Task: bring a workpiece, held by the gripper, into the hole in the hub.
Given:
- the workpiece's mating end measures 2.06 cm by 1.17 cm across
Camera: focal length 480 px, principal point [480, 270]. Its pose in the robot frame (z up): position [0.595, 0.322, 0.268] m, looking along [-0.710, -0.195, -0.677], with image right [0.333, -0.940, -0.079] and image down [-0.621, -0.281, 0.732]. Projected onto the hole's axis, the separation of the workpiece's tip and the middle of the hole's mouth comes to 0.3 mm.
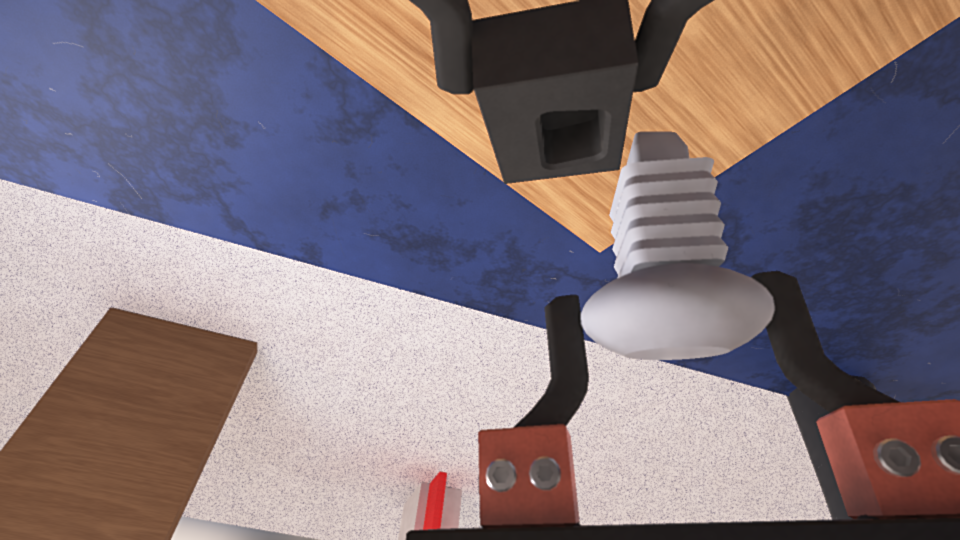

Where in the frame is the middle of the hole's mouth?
[573, 141]
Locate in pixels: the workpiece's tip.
[650, 149]
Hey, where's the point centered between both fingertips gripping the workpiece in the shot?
[662, 287]
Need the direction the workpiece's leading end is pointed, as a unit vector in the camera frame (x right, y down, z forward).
[0.00, -0.96, 0.29]
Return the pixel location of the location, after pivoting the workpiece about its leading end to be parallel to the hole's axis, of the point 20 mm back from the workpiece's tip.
[663, 231]
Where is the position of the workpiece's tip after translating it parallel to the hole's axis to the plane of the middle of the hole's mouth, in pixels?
[650, 148]
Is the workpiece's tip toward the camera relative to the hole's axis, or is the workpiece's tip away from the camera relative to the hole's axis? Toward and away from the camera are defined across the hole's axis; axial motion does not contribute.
Away
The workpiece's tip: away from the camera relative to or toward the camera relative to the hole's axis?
Away
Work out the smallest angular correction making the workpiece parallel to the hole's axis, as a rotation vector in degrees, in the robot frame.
[2, 0, 1]
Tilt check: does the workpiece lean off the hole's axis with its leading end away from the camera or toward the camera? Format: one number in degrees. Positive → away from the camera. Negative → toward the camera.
1
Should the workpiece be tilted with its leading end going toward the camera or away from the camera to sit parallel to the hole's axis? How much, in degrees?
1° toward
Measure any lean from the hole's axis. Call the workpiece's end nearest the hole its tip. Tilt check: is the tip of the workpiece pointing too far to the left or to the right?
right
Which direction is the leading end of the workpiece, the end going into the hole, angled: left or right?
right
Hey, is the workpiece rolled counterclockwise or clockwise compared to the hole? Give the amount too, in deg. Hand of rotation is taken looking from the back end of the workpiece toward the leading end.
2° clockwise
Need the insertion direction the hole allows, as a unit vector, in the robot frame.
[0.38, 0.25, -0.89]
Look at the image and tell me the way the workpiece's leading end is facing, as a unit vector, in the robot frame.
[0.39, 0.21, -0.90]
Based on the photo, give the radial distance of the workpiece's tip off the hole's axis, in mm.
19.0
